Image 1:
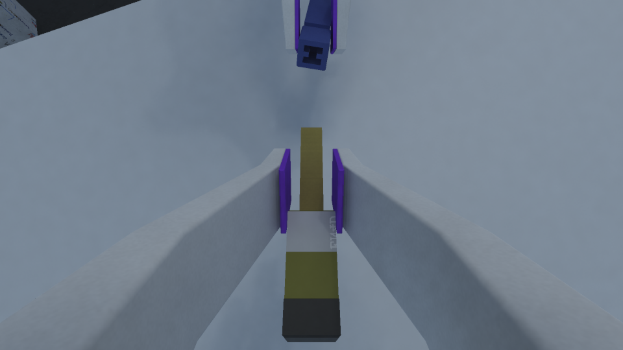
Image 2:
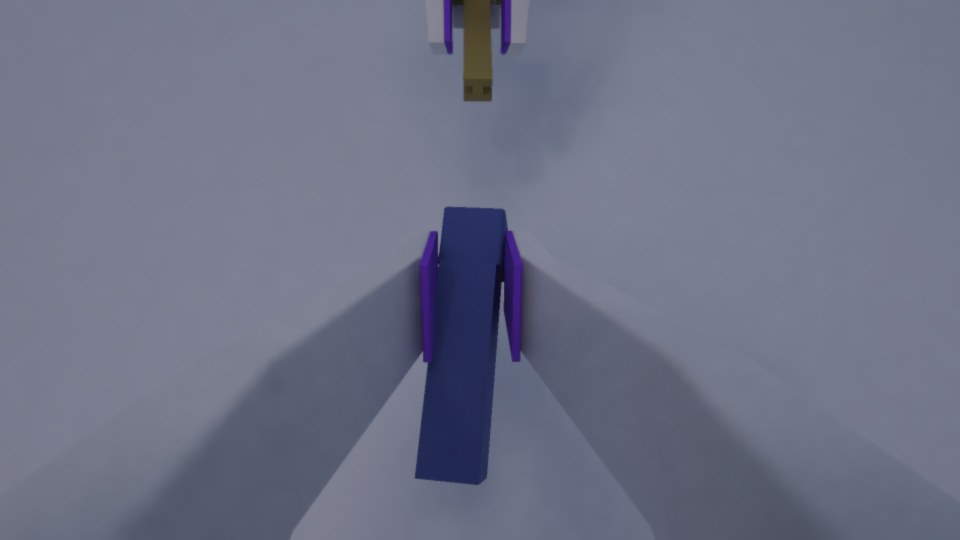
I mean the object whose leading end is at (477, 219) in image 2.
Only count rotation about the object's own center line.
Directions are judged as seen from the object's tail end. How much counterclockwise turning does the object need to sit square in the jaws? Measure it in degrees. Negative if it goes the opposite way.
-7
